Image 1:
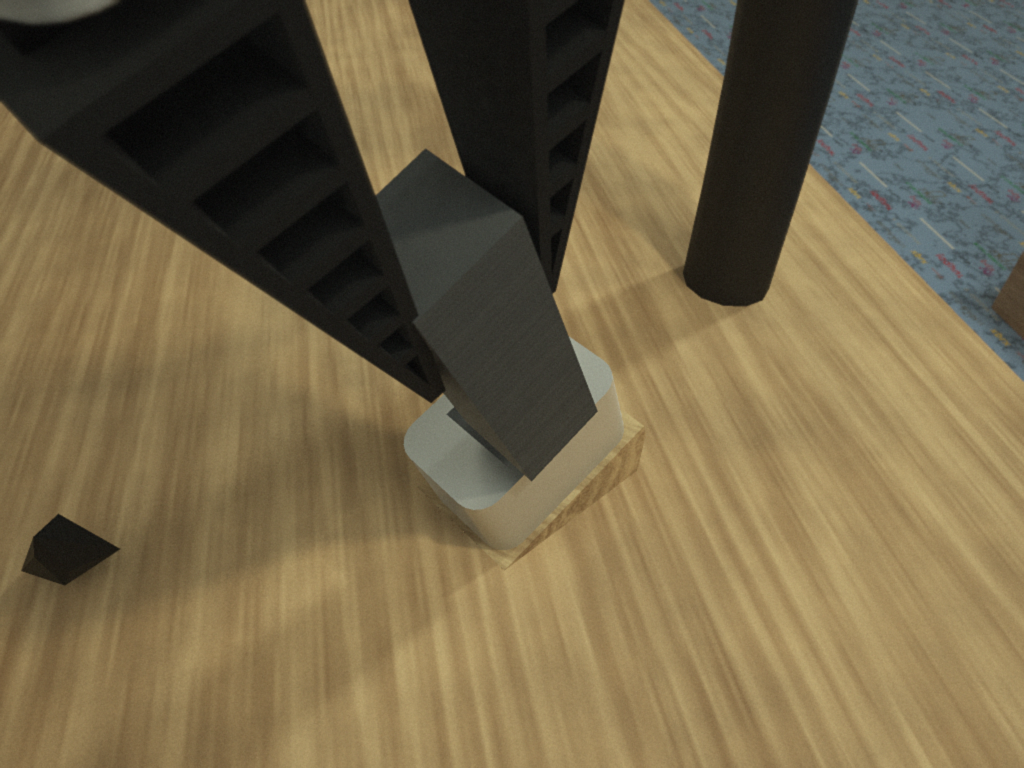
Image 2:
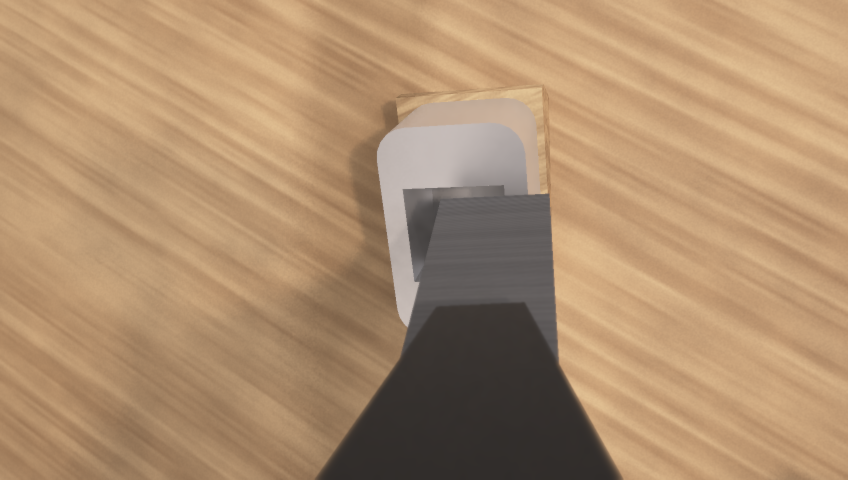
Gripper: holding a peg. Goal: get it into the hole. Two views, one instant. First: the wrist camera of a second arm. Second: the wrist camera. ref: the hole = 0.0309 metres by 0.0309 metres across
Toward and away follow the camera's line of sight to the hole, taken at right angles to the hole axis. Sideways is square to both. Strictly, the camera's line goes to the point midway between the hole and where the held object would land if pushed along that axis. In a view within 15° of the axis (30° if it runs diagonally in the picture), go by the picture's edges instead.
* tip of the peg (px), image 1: [531, 417]
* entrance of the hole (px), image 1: [508, 408]
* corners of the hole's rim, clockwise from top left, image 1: [446, 414], [509, 355], [571, 401], [506, 466]
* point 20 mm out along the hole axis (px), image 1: [493, 376]
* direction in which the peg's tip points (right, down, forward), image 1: [0.23, 0.40, 0.89]
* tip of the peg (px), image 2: [498, 244]
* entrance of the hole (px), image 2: [457, 235]
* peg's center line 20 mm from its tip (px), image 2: [495, 279]
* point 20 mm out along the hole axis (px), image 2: [444, 261]
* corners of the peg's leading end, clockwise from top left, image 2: [440, 198], [549, 193], [553, 287], [450, 290]
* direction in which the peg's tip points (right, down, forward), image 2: [0.12, -0.46, 0.88]
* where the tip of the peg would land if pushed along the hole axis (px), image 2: [501, 233]
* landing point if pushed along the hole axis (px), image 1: [536, 429]
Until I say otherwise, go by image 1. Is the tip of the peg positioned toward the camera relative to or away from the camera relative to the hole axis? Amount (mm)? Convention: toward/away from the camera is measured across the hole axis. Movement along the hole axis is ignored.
12.4 mm toward
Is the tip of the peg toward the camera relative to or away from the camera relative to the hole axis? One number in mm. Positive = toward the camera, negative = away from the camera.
12.4
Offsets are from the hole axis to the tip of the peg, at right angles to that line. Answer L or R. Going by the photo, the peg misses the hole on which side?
R
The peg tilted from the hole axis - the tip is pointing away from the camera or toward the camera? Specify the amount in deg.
7° away
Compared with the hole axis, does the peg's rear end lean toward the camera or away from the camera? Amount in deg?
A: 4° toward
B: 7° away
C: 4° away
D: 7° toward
D
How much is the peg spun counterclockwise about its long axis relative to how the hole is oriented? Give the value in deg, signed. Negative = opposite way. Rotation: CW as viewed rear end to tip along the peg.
-1
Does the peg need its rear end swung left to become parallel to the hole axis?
no
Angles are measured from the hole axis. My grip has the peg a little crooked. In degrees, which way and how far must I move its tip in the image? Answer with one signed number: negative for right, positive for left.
4°
